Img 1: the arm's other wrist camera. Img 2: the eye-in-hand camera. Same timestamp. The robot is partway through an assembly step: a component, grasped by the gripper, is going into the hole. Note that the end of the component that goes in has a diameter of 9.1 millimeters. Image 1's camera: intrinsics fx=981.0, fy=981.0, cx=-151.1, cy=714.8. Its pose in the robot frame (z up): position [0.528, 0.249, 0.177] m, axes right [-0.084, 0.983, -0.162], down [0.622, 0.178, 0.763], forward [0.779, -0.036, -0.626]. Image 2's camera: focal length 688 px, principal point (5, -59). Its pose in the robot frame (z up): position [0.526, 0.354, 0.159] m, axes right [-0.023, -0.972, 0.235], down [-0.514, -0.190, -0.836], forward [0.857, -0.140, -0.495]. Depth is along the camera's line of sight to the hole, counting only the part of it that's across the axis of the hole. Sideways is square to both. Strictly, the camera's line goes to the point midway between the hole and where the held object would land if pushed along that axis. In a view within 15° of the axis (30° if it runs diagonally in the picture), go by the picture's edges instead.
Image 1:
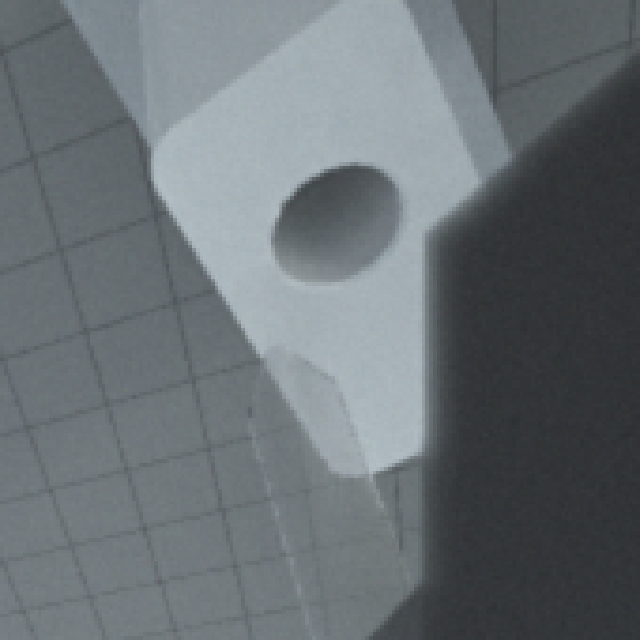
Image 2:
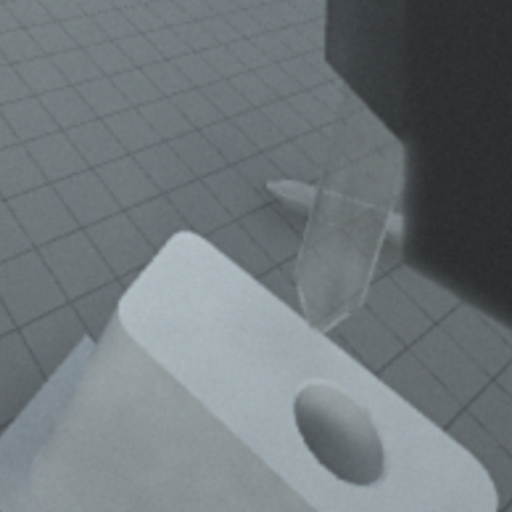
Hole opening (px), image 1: (336, 229)
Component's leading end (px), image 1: (275, 352)
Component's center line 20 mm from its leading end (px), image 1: (321, 491)
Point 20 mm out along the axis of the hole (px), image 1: (370, 332)
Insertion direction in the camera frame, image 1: [0.16, -0.76, 0.63]
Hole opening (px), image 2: (340, 430)
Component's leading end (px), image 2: (316, 327)
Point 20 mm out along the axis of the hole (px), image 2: (421, 347)
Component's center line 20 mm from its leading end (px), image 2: (347, 220)
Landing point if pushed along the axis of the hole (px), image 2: (309, 335)
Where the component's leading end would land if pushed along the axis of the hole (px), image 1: (273, 342)
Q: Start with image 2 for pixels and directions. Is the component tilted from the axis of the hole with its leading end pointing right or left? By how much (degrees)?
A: 14° right
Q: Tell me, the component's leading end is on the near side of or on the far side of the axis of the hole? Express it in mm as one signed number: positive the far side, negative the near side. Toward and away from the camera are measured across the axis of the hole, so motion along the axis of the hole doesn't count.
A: 8
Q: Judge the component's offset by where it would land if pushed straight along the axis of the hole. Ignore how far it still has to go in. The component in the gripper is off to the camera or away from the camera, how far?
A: Away from the camera, 8 mm.
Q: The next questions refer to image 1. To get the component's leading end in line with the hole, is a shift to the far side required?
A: No
